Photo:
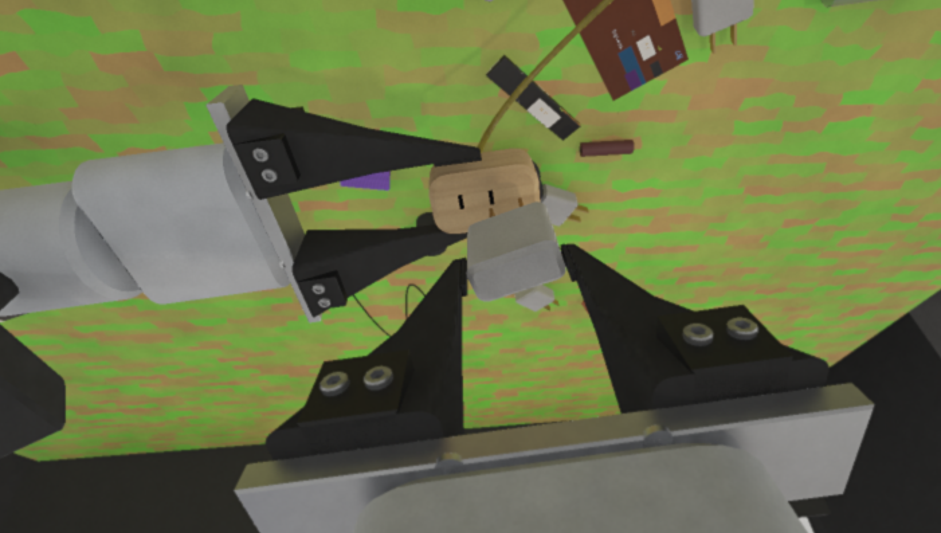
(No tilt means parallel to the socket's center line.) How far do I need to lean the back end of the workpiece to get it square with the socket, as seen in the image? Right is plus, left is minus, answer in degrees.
2°
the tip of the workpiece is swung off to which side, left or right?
right
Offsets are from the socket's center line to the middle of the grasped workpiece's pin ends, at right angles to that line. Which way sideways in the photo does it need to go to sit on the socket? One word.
left
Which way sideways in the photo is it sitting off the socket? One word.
right
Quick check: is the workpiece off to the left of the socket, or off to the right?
It's off to the right.
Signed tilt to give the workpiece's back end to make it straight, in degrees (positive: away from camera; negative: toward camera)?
+5°
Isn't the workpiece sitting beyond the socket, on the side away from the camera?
Yes
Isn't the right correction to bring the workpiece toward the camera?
Yes
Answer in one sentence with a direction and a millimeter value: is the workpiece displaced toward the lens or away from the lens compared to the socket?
It is displaced 5.5 mm away from the lens.
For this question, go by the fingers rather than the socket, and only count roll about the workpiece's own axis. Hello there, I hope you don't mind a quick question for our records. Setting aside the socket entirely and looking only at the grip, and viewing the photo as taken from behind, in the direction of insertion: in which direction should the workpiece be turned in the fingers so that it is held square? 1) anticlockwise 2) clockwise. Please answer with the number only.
2
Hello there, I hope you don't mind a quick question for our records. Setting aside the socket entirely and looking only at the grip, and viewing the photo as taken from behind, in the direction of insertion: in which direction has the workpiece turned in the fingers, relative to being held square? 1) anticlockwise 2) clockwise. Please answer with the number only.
1
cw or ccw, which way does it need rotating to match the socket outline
cw
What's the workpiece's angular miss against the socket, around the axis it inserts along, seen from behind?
13 degrees counterclockwise
